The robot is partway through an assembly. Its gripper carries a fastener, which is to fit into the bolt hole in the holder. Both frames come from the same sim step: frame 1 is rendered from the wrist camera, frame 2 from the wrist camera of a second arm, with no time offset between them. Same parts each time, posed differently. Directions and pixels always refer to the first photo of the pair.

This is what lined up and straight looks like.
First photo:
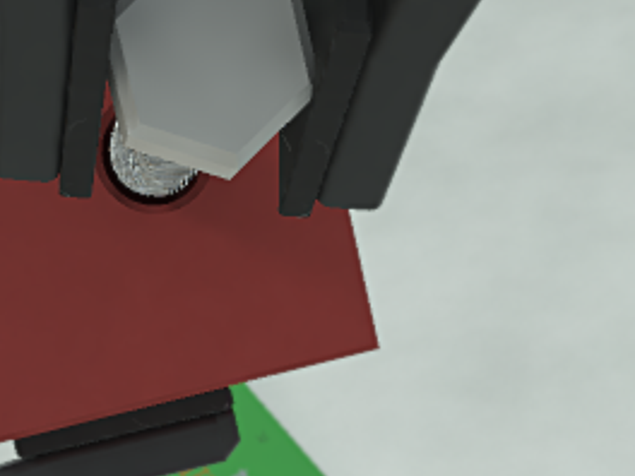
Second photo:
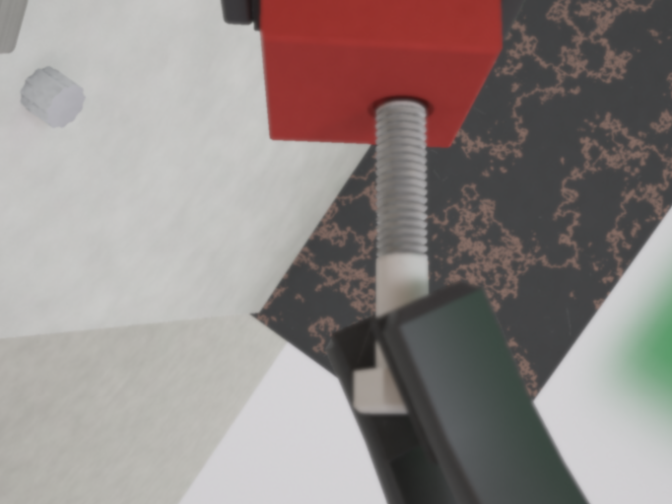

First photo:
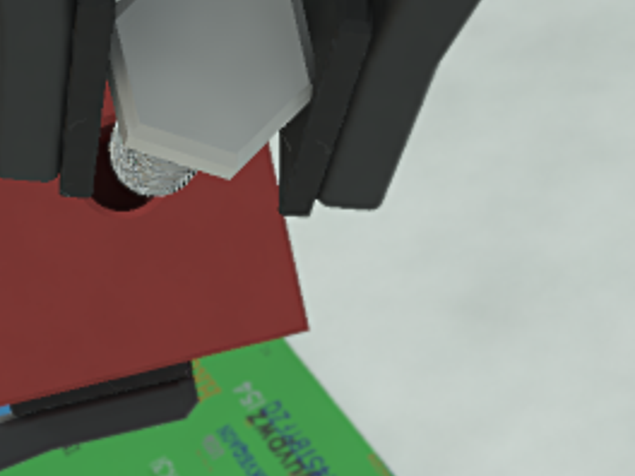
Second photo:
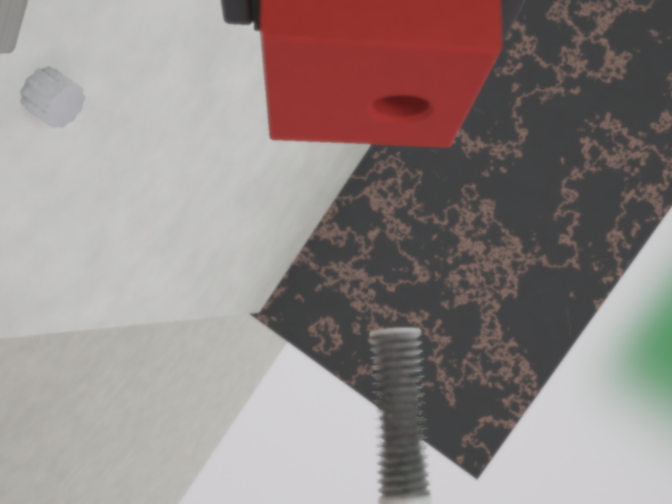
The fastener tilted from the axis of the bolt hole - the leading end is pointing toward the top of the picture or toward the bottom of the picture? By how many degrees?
Down, 3°
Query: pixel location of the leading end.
(154, 150)

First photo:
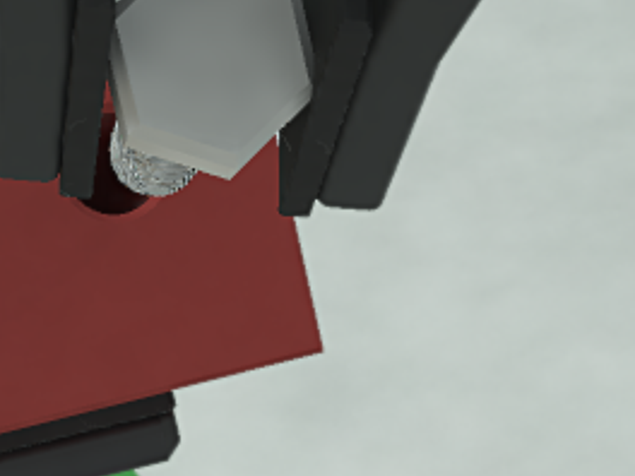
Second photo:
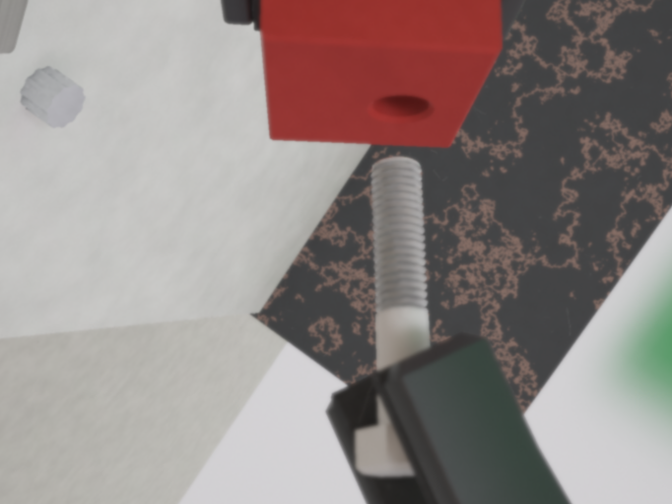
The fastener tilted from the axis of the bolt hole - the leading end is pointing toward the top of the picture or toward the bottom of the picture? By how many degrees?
Up, 1°
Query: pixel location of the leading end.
(154, 150)

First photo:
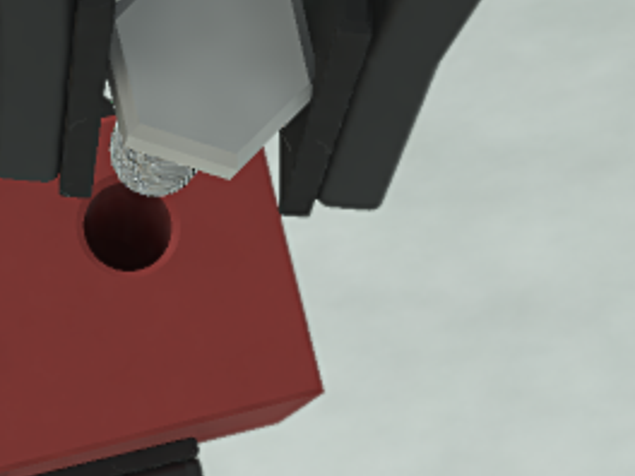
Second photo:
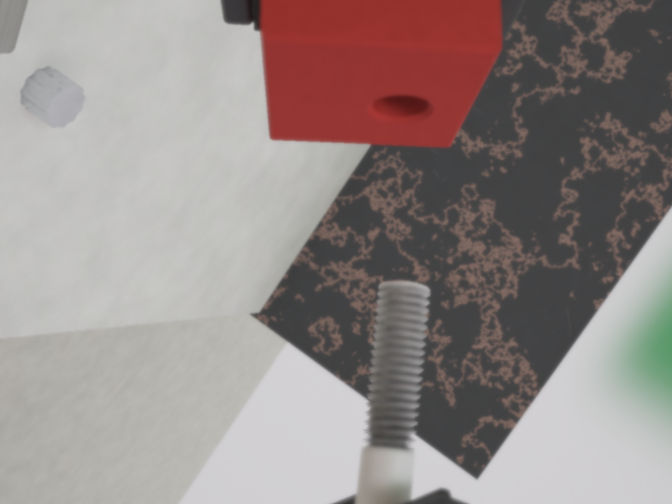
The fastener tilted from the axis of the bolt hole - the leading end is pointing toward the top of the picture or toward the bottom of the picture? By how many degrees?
Up, 7°
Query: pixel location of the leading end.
(154, 150)
